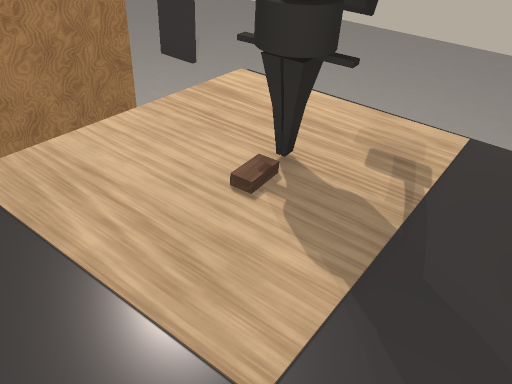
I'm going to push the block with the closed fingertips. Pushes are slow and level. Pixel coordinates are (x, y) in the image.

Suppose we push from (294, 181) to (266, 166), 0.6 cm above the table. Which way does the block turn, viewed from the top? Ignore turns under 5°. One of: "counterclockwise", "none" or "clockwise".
counterclockwise
